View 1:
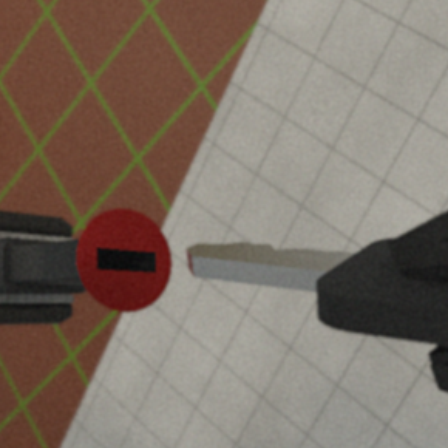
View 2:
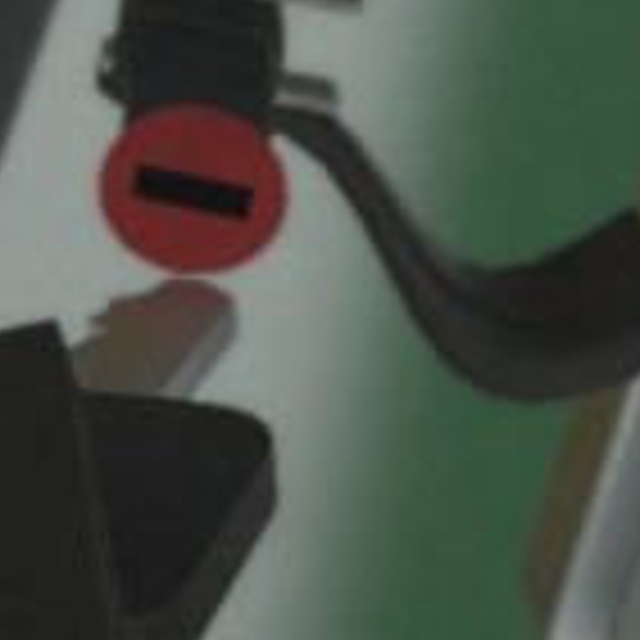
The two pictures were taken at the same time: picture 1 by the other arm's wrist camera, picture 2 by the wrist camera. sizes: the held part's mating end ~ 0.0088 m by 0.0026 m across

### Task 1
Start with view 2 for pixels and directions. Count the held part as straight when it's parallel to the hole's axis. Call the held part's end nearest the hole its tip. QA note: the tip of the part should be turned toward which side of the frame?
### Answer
Left

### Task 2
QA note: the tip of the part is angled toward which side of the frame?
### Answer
Right

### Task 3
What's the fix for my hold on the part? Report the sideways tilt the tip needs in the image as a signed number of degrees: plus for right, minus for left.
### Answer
-16.3°

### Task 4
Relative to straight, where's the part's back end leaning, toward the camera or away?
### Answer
It's leaning toward the camera.

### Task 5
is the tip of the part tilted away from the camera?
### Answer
yes

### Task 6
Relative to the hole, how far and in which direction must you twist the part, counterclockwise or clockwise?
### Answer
Twist it 17.8° clockwise.
